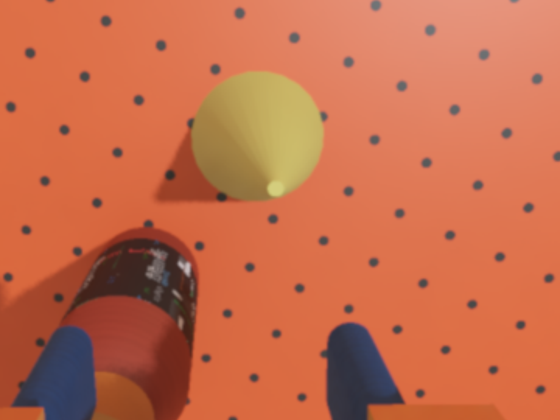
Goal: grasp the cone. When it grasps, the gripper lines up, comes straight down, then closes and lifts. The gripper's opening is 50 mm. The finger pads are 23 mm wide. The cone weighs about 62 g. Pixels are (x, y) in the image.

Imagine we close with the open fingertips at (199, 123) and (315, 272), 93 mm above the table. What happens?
The fingers miss it, and close on air.
